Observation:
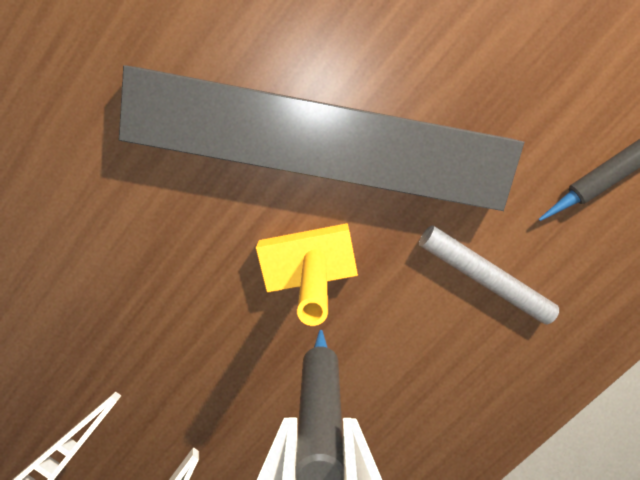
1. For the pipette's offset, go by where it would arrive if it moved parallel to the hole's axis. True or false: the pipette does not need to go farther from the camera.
True

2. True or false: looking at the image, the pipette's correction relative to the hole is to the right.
False

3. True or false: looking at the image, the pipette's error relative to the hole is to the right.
True

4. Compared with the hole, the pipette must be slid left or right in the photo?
Left
